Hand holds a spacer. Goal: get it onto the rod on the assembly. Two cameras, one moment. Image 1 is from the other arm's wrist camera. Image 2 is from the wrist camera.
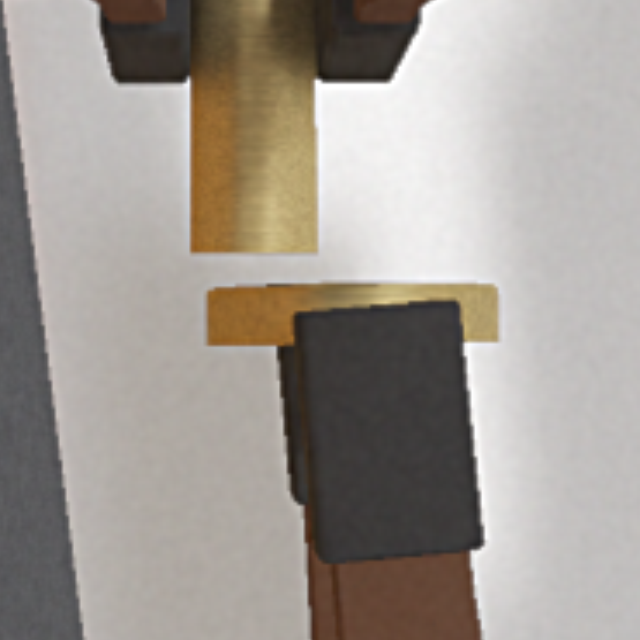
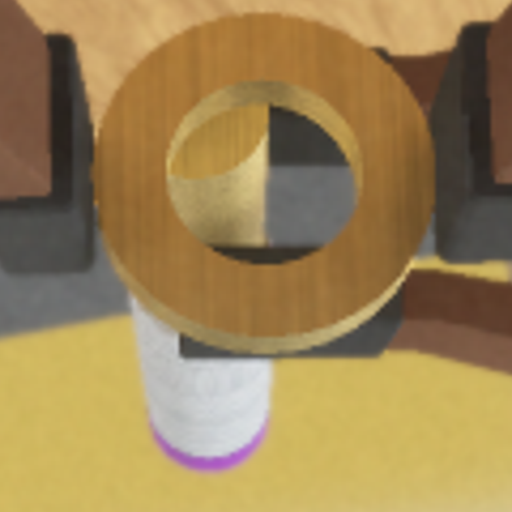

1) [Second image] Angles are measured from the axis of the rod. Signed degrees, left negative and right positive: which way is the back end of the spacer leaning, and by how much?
+2.2°
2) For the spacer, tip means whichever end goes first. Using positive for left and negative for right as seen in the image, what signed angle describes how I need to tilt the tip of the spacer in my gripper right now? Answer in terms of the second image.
-2.2°
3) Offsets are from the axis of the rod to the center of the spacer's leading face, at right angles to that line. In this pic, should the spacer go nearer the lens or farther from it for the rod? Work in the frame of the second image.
Farther
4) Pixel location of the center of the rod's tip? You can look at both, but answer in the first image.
(253, 253)
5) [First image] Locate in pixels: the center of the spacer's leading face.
(350, 287)
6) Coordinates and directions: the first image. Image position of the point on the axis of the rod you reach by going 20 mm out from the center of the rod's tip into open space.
(254, 419)
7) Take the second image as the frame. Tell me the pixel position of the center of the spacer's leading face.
(261, 193)
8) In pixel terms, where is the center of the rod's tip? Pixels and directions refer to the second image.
(195, 109)
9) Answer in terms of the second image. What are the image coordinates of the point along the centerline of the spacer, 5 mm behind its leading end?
(263, 176)
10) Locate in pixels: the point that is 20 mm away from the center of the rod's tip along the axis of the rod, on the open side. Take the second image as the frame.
(192, 28)
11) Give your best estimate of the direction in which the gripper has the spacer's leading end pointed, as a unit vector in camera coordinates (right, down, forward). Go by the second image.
[-0.01, 0.26, 0.97]
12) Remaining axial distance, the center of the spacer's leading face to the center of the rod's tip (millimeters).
4 mm
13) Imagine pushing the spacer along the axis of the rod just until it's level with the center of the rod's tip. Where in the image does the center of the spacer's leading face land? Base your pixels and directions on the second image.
(260, 207)
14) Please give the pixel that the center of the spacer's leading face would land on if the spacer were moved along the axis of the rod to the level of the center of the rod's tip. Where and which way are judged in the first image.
(350, 252)
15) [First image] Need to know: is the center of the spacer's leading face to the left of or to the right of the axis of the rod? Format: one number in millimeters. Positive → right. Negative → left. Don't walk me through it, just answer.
12
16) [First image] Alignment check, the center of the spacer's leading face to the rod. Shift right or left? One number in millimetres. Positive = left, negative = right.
12
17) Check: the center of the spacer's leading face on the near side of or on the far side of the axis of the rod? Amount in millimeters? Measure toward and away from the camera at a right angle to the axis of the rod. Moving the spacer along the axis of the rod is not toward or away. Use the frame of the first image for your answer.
6 mm to the near side
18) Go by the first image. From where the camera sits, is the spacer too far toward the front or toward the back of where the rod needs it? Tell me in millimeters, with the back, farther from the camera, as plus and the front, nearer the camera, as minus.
-6 mm
